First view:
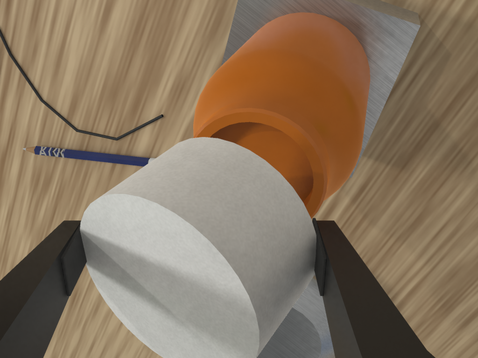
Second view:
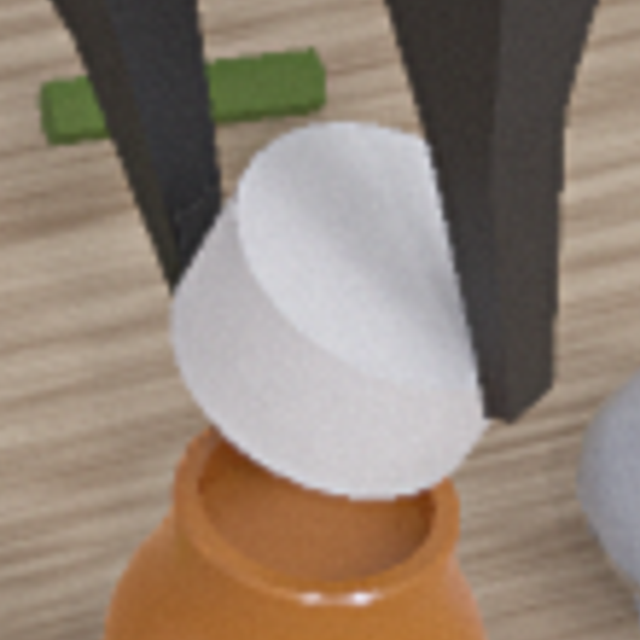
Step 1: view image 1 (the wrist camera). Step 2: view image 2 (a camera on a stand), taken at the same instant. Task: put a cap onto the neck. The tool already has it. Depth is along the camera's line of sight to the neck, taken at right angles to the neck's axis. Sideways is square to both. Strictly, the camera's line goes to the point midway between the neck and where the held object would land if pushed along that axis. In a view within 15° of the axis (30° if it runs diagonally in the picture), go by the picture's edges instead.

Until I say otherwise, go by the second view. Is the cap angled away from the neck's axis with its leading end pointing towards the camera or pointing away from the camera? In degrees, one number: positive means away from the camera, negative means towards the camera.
+6

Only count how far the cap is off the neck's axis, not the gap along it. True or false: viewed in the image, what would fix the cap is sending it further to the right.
True

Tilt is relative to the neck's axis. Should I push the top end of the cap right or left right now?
Left

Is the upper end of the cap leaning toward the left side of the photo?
No

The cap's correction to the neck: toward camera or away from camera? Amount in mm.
Away from camera, 1.1 mm.

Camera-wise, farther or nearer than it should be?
Nearer
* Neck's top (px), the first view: (253, 177)
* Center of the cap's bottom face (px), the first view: (230, 224)
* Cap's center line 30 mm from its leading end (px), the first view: (165, 288)
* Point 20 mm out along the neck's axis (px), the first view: (239, 207)
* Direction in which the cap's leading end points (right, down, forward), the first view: [0.53, -0.47, 0.70]
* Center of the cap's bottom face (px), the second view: (324, 363)
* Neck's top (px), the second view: (316, 496)
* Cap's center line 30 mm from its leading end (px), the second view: (393, 257)
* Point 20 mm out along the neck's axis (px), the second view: (327, 414)
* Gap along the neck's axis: 32.8 mm
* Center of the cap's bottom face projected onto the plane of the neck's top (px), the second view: (306, 499)
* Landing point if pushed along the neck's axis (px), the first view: (255, 173)

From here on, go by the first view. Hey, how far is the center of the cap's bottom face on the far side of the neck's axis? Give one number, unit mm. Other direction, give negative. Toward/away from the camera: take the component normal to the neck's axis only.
-2.0
